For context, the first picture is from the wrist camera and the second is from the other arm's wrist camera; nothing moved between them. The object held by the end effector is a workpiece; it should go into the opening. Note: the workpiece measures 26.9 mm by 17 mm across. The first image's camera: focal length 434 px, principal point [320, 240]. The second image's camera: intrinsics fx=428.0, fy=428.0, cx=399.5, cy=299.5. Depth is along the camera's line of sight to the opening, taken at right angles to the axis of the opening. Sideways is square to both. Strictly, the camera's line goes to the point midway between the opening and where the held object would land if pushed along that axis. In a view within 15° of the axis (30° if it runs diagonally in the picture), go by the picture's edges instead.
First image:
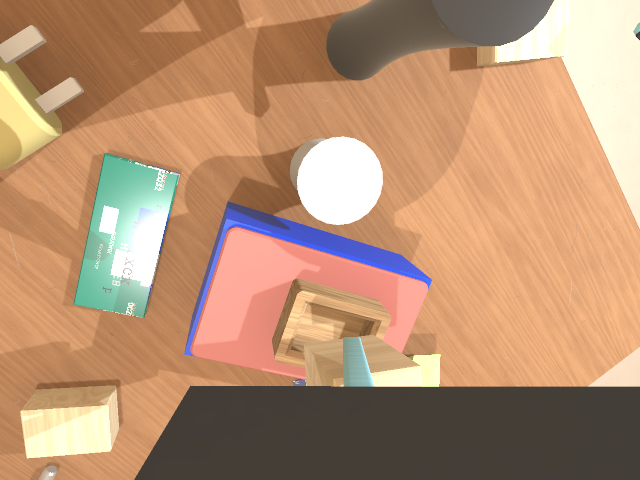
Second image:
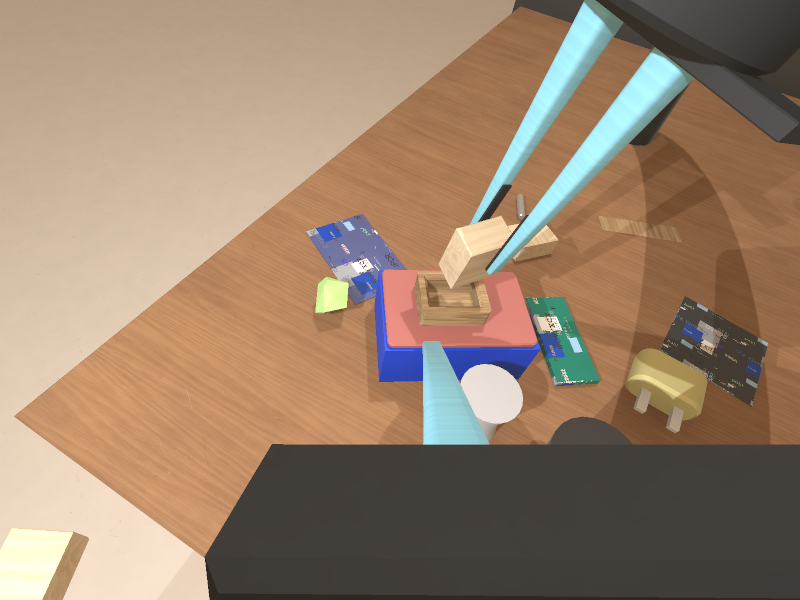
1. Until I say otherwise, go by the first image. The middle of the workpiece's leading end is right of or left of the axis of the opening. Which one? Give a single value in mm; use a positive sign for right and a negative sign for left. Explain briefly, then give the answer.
Leading end at [340, 361], opening at [334, 337]
Gap along the axis ≈ 19.1 mm
Pushed straight in, it lands at [329, 336]
Its miss has a component of 3.9 px left
Scale that way ≈ 2.42 px/mm
Offset = 3.9 / 2.42 = 1.6 mm
Final answer: -1.6
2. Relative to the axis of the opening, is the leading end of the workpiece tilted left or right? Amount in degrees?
Left, 9°
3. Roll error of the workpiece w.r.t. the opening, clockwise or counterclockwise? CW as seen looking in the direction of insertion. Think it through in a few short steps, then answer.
Across its leading end, its midline runs from [306, 365] to [372, 356]
Matched to the opening, that would run from [308, 353] to [370, 368]
So it's rolled about 20° counterclockwise
Final answer: Counterclockwise
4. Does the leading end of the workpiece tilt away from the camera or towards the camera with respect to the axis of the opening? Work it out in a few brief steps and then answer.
Leading end at [340, 361]
10 mm back along its center line: [348, 369]
If it were straight, that would be at [346, 376]
The difference has a component of 4.5 px towards the camera
At about 2.44 px/mm, that's 4.5 / 2.44 = 1.8 mm
Its tail end leans asin(1.8 / 10) = 10° that way, so its leading end points away from the camera
Final answer: Away
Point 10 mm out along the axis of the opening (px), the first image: [339, 349]
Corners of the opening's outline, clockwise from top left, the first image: [307, 306], [376, 323], [358, 367], [291, 352]
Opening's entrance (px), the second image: [453, 291]
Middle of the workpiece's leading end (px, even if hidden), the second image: [464, 270]
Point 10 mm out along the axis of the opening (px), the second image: [457, 280]
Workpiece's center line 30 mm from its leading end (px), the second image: [481, 243]
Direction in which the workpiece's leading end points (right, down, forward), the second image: [-0.16, 0.40, 0.90]
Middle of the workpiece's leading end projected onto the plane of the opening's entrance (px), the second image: [457, 291]
